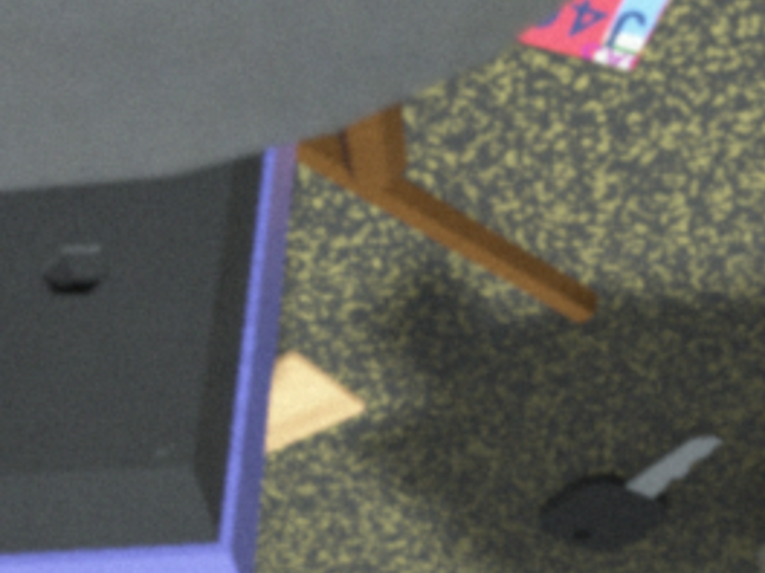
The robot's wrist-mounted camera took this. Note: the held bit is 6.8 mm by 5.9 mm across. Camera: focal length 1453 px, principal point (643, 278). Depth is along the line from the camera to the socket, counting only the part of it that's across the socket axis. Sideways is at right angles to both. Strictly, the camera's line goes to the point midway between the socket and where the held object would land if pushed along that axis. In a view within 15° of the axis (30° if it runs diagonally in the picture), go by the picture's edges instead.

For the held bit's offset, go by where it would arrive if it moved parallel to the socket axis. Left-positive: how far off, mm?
-33 mm
